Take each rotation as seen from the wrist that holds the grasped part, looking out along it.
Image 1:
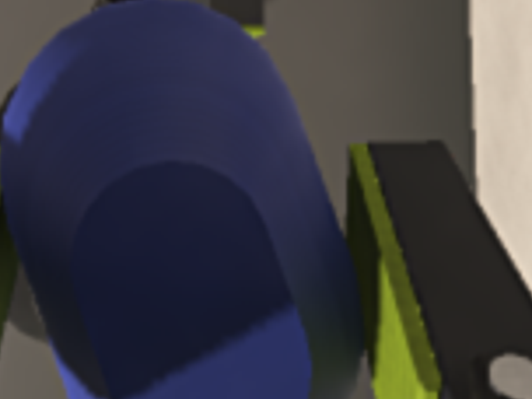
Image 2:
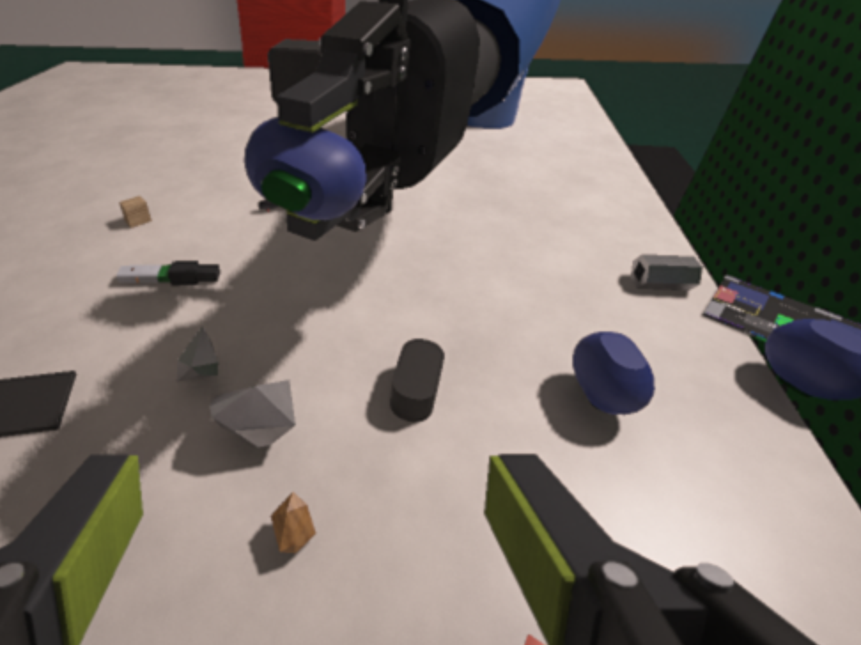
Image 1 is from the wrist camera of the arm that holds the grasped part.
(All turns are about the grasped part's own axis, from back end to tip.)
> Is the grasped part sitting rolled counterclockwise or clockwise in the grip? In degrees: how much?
counterclockwise, 20°
